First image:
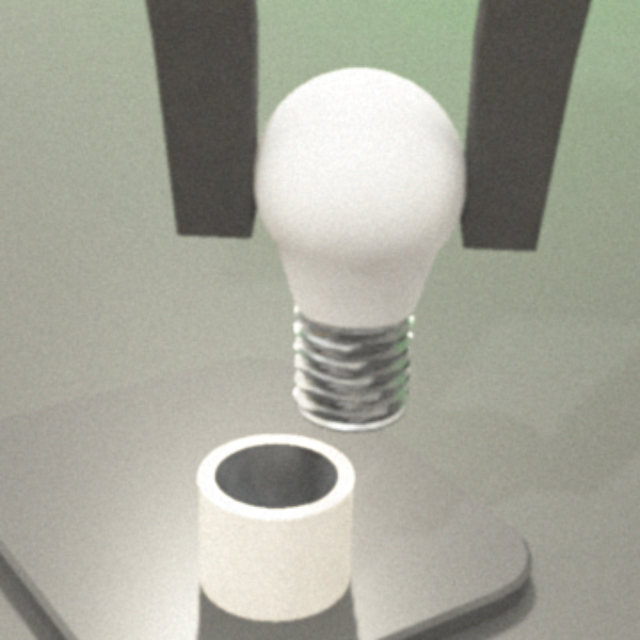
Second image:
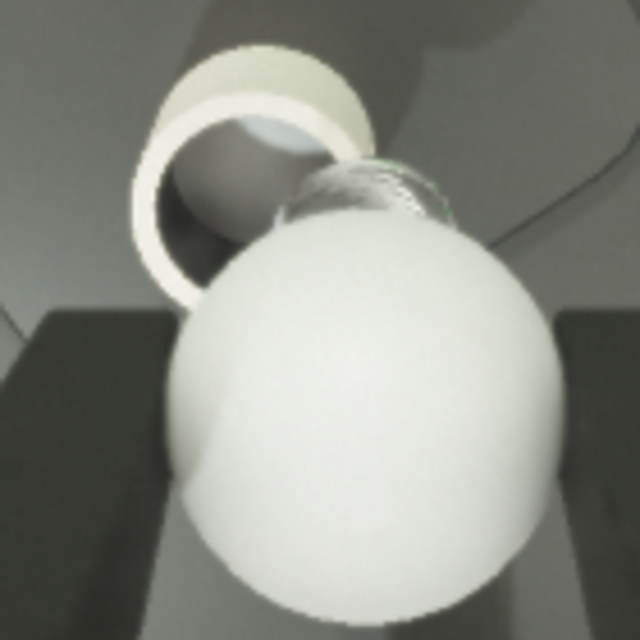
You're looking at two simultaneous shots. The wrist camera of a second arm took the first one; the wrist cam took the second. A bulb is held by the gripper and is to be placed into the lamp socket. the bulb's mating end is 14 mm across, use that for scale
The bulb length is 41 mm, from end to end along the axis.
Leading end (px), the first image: [350, 406]
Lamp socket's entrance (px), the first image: [276, 474]
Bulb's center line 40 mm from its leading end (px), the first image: [364, 81]
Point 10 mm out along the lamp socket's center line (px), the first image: [277, 404]
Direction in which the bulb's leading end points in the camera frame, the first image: [-0.06, 0.88, 0.47]
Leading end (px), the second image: [365, 245]
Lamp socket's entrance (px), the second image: [253, 210]
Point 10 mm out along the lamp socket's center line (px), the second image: [245, 254]
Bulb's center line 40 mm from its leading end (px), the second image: [365, 496]
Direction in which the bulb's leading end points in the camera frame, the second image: [0.00, -0.17, 0.98]
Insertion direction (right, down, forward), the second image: [0.00, -0.17, 0.98]
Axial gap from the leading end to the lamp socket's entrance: 9.7 mm
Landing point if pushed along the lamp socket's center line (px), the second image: [365, 203]
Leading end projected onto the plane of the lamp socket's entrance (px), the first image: [348, 474]
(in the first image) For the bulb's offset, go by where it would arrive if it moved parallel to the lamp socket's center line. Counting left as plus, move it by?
8.7 mm
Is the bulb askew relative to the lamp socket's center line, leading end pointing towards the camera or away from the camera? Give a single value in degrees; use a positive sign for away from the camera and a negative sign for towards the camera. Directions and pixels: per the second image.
0
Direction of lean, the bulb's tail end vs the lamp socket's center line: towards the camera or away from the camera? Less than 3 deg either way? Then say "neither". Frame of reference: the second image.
neither
